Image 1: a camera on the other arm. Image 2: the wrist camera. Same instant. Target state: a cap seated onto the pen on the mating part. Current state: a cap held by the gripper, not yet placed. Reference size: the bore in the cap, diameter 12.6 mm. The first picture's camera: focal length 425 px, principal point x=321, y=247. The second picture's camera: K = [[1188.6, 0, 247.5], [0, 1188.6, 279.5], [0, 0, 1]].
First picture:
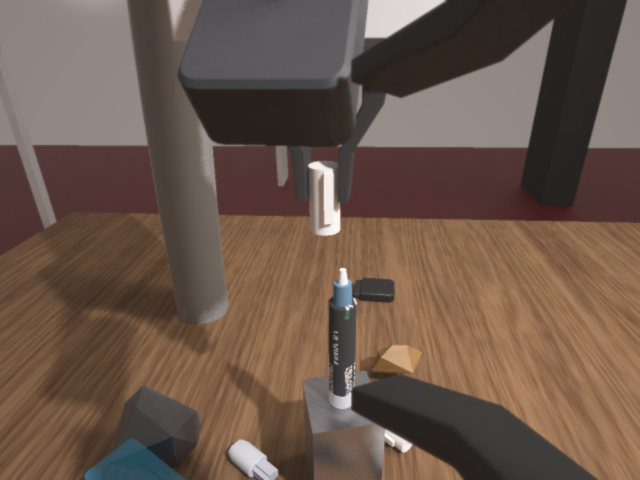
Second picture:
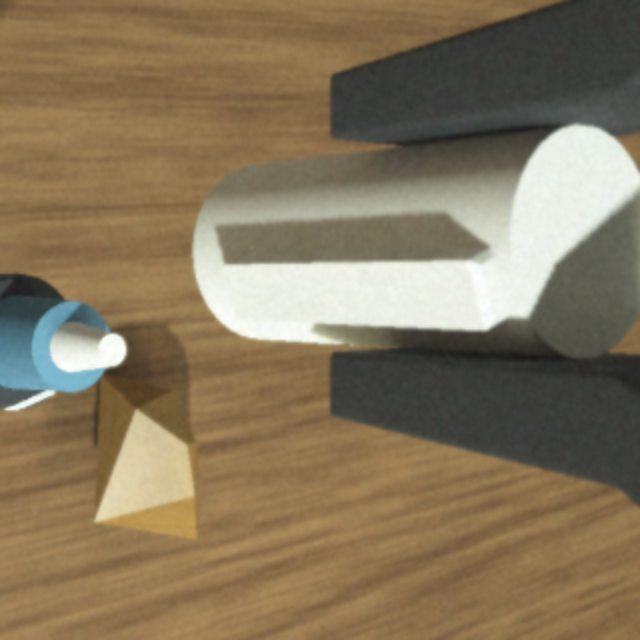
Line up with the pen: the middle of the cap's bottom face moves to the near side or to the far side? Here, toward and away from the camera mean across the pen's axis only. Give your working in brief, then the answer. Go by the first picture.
The first picture: leading end at x=325, y=229, pen at x=342, y=269
The second picture: leading end at x=262, y=251, pen at x=112, y=350
Let g be the gap along the axis, d the offset away from the first picture's camera, and s the offset to the right in the first picture
s ≈ -9.8 mm
In the first picture it looks 21.8 mm out along the axis: 0.87 g + 0.49 d + 0.01 s = 21.8
In the second picture it looks 12.9 mm out along the axis: 0.53 g + 0.82 d + 0.21 s = 12.9
Solving: g = 23.4 mm, d = 3.1 mm
Answer: Near side
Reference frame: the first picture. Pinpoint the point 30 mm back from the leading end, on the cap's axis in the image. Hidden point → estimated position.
x=324, y=176
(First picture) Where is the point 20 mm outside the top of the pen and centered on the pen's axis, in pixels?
x=343, y=237
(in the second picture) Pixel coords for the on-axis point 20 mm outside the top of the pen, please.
x=224, y=359
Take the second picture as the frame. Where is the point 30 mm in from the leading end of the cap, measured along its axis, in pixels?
x=519, y=244
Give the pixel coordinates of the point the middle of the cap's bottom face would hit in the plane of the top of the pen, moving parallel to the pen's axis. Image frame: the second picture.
x=127, y=255
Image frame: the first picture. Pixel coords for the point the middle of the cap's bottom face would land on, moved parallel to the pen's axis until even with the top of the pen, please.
x=325, y=266
